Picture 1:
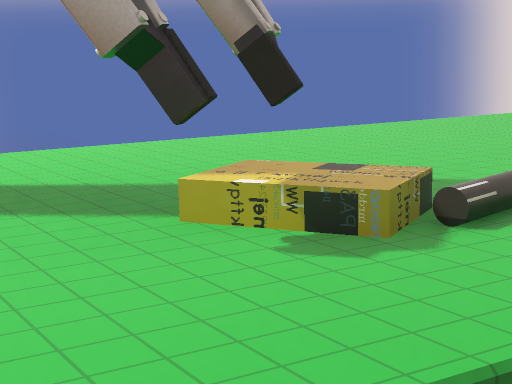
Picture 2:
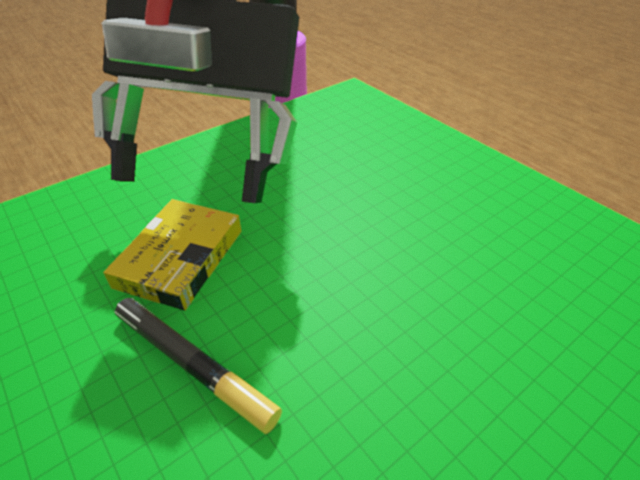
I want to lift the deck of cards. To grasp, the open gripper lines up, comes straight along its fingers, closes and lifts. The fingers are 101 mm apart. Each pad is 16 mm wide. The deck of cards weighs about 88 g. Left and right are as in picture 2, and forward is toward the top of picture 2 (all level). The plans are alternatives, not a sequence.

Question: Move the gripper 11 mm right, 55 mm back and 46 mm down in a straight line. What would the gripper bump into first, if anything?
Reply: The deck of cards

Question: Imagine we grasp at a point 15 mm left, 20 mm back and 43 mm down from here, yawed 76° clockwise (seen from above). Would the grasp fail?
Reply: Yes

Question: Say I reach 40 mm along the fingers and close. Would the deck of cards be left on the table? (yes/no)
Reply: no

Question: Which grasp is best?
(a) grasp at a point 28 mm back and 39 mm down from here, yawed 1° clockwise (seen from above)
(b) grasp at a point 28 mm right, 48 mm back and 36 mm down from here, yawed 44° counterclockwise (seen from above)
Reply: (a)

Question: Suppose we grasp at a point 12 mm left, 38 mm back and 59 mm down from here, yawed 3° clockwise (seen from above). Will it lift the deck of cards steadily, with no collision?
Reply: No

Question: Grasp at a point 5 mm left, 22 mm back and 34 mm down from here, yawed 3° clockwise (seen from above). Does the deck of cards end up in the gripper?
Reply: Yes.

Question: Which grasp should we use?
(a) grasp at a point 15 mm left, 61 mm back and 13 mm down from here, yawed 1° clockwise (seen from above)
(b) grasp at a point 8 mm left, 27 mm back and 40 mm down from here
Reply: (b)

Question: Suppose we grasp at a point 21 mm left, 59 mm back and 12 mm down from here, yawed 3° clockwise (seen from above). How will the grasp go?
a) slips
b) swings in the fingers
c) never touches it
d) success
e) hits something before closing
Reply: c
